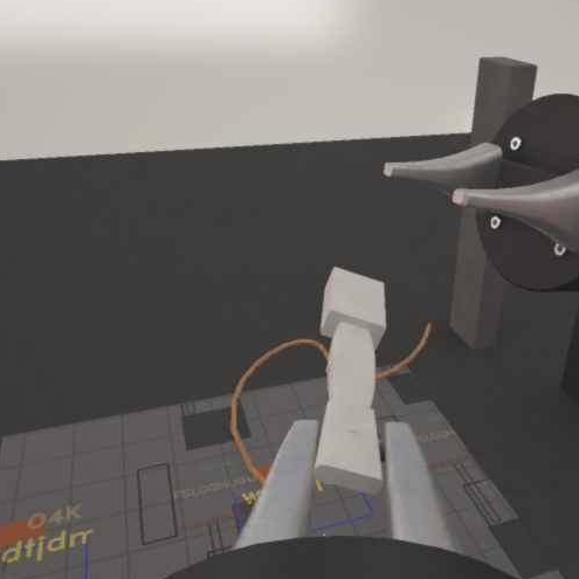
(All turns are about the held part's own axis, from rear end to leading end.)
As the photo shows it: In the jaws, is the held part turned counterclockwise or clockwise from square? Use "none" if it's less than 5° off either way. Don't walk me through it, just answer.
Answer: clockwise
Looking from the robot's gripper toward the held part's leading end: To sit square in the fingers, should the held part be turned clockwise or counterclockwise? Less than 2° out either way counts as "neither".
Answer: counterclockwise
